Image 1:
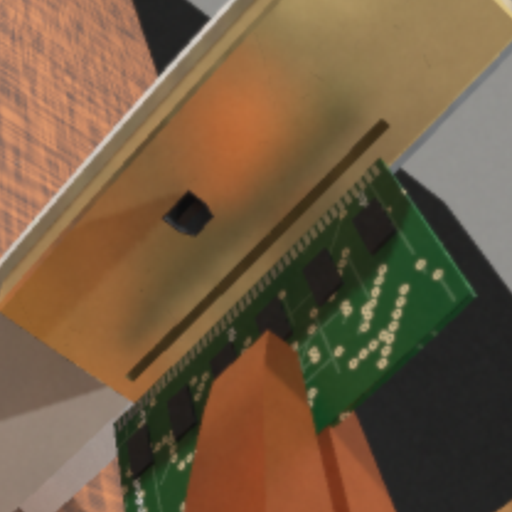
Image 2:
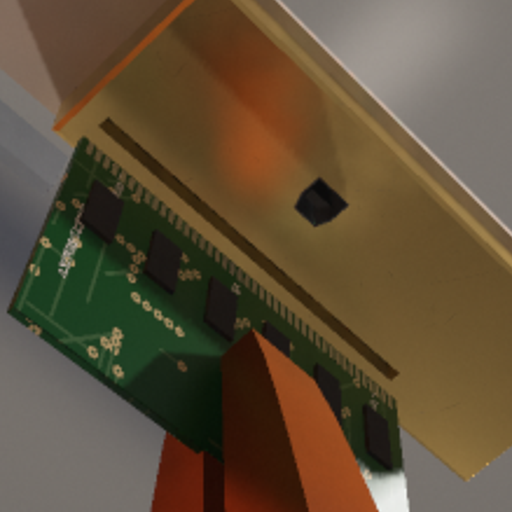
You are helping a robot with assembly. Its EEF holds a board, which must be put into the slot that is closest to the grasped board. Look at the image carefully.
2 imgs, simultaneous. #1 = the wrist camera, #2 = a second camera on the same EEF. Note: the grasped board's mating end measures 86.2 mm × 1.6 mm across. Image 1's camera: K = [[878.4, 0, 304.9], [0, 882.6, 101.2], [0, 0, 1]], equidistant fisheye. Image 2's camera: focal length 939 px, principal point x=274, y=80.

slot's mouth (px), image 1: x=248, y=260
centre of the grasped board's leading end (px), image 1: x=239, y=303
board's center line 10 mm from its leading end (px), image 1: x=248, y=332
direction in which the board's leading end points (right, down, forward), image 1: [-0.25, -0.41, 0.88]
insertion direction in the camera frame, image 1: [-0.12, -0.33, 0.93]
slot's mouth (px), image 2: x=258, y=257
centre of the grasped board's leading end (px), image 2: x=248, y=279
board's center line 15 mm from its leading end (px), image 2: x=244, y=332
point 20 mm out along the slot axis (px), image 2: x=265, y=312
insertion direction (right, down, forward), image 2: [-0.08, -0.34, 0.94]
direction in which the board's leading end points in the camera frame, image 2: [0.03, -0.45, 0.89]
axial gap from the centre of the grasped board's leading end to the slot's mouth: 12.9 mm
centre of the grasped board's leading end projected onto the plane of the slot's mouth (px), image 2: x=245, y=245
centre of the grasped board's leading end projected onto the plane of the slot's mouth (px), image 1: x=236, y=272
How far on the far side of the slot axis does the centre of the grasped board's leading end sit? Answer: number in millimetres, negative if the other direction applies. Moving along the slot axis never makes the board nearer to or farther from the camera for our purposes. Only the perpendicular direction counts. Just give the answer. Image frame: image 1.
2.6
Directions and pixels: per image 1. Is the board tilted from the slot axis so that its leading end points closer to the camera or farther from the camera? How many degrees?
closer, 6°
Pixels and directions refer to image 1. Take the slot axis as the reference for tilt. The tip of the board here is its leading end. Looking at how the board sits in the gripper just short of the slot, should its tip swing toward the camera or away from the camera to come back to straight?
Its tip should swing 6° away from the camera.
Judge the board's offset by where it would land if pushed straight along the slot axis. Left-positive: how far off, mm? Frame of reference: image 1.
3.1 mm
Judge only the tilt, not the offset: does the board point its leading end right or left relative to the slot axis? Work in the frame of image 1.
left
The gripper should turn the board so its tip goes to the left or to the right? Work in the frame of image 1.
So the tip goes to the right.
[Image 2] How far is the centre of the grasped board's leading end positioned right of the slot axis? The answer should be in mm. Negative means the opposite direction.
-2.4
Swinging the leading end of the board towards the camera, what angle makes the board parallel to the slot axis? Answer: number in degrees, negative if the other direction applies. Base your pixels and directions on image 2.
-7
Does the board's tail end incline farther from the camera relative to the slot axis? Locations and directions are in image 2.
yes
